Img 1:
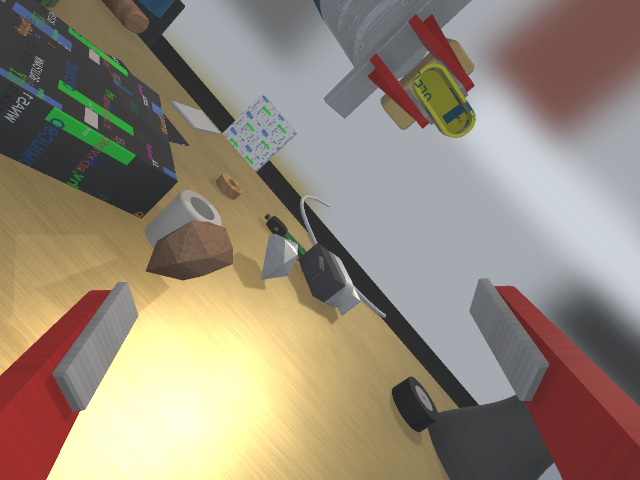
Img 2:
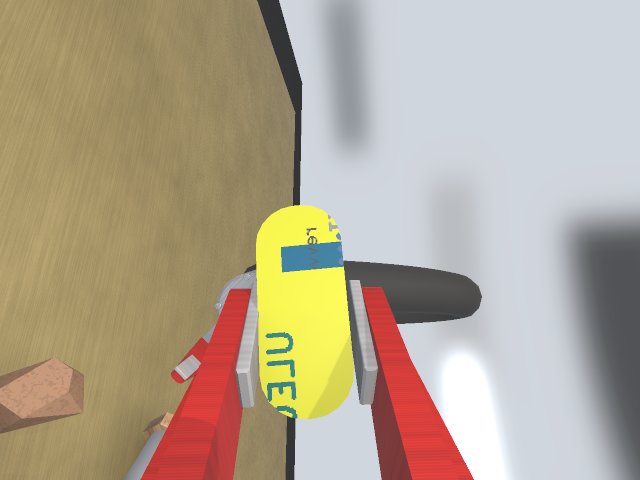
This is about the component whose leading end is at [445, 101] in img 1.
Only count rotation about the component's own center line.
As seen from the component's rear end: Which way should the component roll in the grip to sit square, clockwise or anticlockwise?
clockwise

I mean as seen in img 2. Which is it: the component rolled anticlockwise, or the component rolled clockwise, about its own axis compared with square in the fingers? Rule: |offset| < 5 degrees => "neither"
neither

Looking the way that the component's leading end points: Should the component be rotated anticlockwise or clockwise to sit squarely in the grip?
clockwise

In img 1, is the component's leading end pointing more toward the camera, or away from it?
toward
